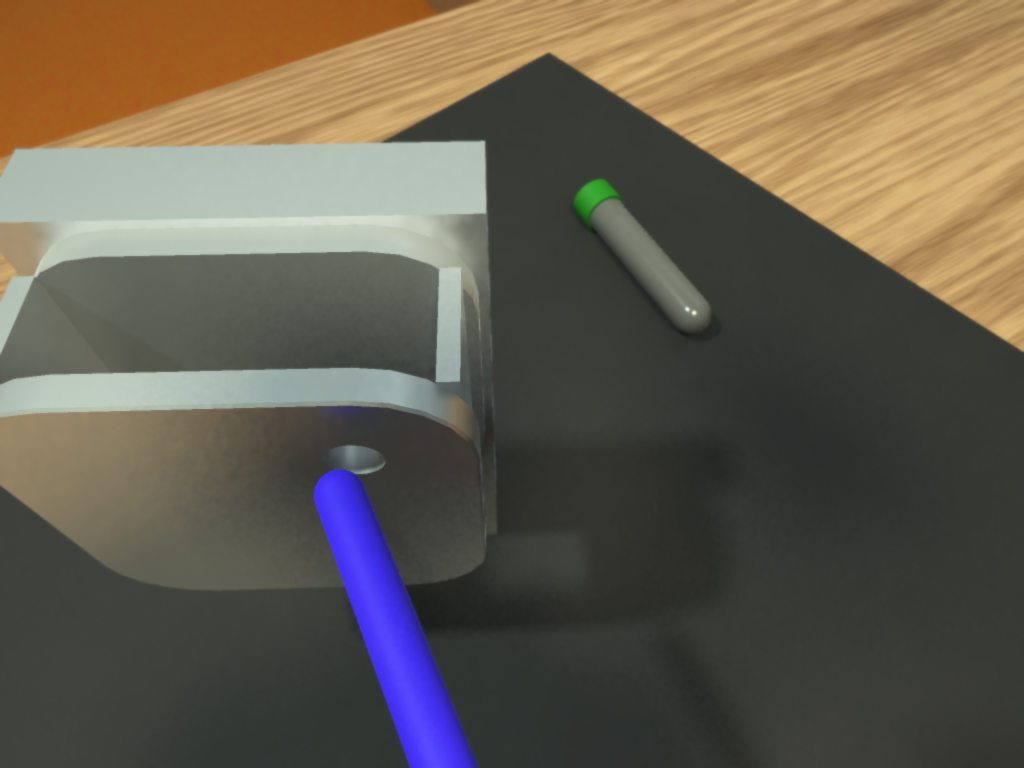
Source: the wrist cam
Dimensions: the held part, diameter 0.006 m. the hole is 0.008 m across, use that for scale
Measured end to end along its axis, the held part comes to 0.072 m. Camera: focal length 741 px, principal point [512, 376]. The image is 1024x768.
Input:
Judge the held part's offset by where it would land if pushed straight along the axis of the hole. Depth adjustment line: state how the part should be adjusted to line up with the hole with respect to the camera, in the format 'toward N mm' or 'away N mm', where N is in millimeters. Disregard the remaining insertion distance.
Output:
away 4.4 mm
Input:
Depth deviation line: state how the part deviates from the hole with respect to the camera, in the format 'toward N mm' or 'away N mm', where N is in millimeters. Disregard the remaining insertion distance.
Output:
toward 4.4 mm
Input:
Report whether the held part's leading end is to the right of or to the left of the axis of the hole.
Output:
Left
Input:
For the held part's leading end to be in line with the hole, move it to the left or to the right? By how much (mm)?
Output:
2.6 mm right
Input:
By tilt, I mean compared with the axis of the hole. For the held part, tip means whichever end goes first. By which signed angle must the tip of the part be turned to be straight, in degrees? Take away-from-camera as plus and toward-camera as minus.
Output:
-6°
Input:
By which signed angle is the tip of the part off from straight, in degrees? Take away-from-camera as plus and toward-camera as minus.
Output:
+6°
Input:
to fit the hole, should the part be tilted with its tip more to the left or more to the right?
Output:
right
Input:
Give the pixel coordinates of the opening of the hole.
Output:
[354, 460]
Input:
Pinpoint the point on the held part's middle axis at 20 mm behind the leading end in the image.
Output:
[389, 625]
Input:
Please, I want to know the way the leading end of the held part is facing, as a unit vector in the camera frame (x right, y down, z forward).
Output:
[-0.43, -0.75, 0.50]
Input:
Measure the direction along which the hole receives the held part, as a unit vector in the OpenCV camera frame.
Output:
[-0.03, -0.83, 0.56]
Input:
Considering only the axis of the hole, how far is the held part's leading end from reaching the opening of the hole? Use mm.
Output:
4.5 mm
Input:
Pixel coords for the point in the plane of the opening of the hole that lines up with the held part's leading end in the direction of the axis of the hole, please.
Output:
[335, 442]
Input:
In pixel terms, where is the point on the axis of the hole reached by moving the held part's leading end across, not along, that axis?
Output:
[351, 491]
